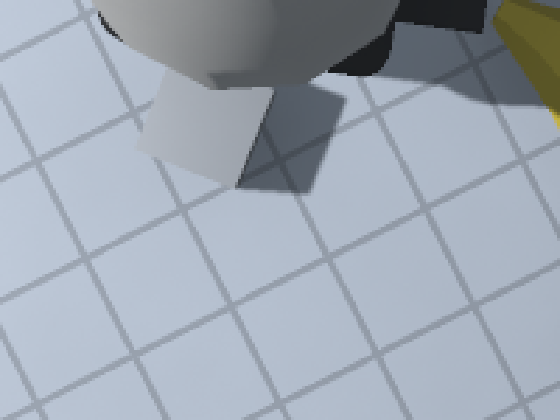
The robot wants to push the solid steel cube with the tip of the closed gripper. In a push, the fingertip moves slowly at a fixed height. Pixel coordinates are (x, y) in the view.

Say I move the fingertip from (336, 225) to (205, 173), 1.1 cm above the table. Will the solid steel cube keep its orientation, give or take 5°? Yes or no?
No
